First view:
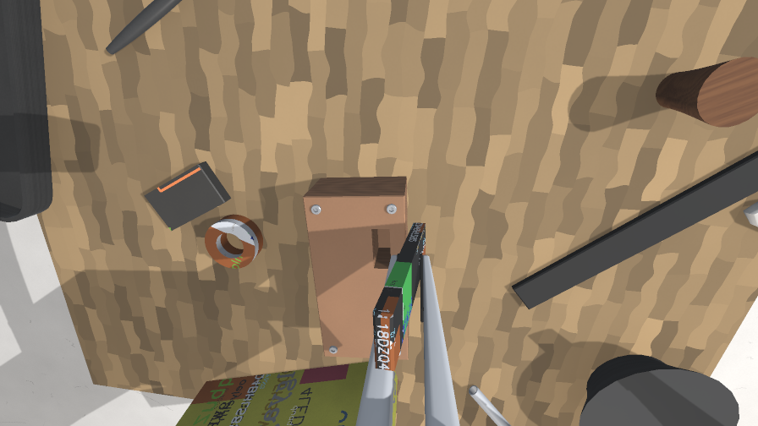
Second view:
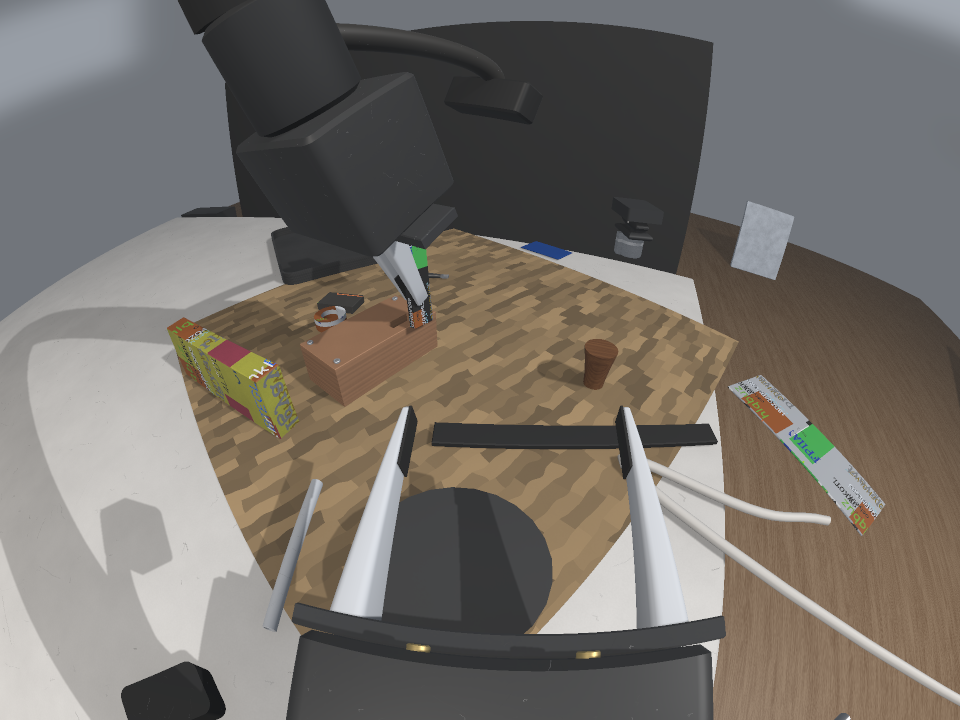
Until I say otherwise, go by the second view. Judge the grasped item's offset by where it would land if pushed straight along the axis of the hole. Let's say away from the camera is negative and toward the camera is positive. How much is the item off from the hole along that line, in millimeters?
+9.5 mm

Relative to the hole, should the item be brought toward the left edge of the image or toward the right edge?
It should be brought toward the left edge.

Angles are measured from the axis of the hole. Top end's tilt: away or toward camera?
away

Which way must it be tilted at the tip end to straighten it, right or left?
left

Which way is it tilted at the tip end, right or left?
right
